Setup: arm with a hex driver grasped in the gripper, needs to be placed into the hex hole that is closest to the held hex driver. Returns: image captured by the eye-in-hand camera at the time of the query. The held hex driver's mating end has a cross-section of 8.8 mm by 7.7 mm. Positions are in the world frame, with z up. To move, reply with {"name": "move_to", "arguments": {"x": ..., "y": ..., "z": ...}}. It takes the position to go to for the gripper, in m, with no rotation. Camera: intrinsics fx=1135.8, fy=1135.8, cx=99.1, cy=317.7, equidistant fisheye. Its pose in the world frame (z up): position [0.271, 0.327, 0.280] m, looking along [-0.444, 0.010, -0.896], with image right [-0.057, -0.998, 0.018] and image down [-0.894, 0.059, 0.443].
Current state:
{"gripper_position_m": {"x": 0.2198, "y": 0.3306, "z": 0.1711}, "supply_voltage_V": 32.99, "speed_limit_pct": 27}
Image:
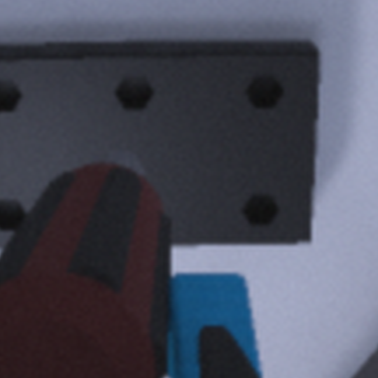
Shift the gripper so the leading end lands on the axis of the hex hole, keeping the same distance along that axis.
{"name": "move_to", "arguments": {"x": 0.2184, "y": 0.3253, "z": 0.1711}}
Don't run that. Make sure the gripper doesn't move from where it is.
{"name": "move_to", "arguments": {"x": 0.2198, "y": 0.3306, "z": 0.1711}}
